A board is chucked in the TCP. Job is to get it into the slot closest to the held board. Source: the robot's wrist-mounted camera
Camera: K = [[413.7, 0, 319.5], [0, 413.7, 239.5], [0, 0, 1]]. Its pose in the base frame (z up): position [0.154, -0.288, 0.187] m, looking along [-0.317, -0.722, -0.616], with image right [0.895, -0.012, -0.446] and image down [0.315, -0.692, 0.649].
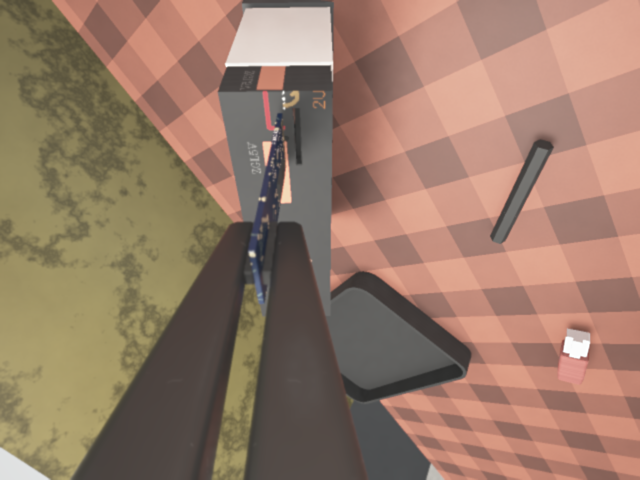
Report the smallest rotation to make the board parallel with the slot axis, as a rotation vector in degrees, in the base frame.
[-1, 3, 1]
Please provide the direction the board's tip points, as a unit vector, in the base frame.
[-0.41, 0.03, -0.91]
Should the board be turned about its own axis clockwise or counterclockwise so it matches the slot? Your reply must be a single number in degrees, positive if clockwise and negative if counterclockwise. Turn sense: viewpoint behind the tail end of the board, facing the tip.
-1
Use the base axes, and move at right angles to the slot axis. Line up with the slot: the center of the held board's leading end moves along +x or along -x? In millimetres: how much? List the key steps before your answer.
Move right ≈ 5.3 mm, along [0.89, -0.14, -0.44]
Move to the far side ≈ -0.8 mm, along [-0.13, -0.99, 0.06]
x: 5.3 × 0.89 + -0.8 × -0.13 = 4.8 mm
Answer: 4.8 mm +x
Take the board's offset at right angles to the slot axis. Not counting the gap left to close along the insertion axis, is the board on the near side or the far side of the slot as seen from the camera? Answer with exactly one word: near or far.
far
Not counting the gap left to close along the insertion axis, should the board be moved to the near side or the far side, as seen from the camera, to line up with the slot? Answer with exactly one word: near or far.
near
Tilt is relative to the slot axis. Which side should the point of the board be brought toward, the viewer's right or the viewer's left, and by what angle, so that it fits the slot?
The viewer's left, 2°
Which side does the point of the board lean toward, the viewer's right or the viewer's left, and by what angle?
The viewer's right, 2°
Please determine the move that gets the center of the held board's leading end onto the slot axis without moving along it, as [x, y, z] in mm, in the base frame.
[4.8, 0.1, -2.4]
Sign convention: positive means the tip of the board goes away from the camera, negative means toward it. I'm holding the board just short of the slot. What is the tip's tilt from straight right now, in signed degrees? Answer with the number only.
-2
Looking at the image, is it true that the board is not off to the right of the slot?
Yes
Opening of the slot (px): x=297, y=138
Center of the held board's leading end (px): x=282, y=141
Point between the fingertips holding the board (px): x=266, y=226
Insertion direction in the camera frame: [0.00, -0.72, 0.69]
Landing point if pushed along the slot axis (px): x=282, y=138
